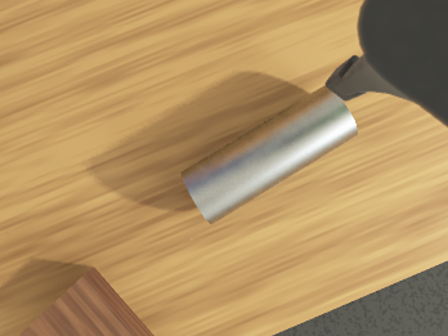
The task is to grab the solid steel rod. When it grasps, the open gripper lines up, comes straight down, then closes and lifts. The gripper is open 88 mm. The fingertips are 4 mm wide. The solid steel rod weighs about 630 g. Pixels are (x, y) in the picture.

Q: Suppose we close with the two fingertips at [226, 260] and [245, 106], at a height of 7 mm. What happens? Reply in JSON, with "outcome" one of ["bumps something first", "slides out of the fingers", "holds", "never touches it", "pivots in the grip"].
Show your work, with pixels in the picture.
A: Way in: clear.
The fingers overlap it by 26 mm from their tips.
Width at the pads: 47 mm
Once gripped, the pads press on it about 25° from head-on.
Weight: about 630 g
Center of mass: [268, 153], 21 mm horizontally from the middle of where it's gripped
That's more twist than the pads can resist.
Answer: {"outcome": "pivots in the grip"}
